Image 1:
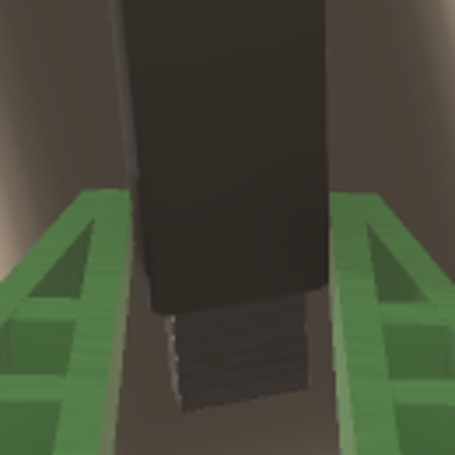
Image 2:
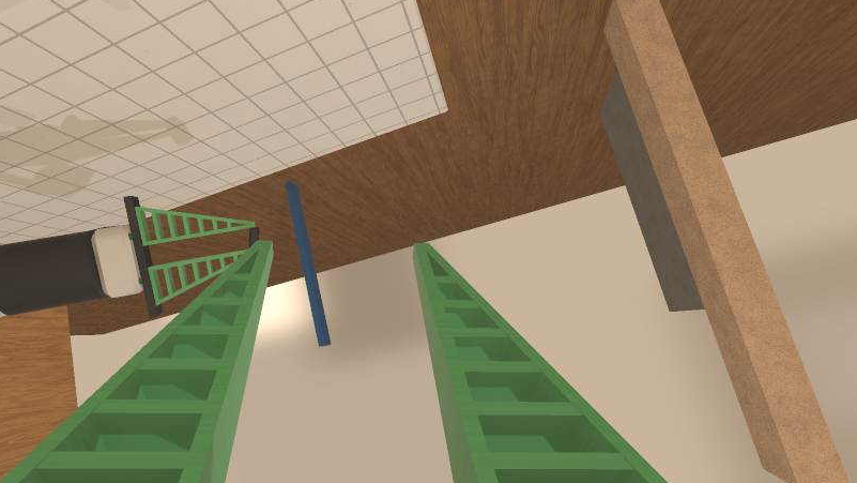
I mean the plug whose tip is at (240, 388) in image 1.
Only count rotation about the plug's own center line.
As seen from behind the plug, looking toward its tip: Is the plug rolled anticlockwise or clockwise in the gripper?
anticlockwise
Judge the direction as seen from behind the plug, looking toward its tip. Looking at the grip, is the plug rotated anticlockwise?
yes
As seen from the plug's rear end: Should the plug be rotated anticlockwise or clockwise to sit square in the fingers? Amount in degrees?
clockwise, 13 degrees
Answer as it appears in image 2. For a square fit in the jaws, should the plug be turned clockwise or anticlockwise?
anticlockwise
